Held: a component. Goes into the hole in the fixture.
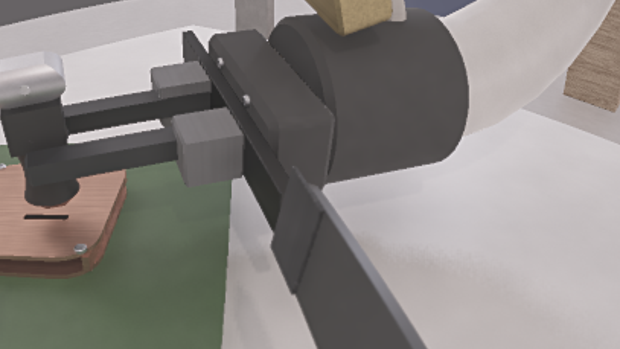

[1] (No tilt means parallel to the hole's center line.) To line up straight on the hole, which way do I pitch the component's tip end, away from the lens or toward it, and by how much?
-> Toward the lens, 11°
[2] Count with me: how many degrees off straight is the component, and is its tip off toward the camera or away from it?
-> 11 degrees, away from the camera.
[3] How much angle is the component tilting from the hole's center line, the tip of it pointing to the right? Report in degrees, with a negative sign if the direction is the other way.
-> 3
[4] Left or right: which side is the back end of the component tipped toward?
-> Left
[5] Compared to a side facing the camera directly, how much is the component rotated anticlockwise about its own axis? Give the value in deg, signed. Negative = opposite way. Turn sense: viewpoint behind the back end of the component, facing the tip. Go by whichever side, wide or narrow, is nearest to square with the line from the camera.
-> -6
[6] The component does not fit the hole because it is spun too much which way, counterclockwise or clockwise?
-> counterclockwise
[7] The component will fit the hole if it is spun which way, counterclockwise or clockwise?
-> clockwise
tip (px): (55,206)
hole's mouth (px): (45,217)
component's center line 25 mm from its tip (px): (44,161)
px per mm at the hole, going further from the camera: 1.1
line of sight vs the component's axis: 51°
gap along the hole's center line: 4.4 mm
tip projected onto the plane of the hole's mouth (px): (57,214)
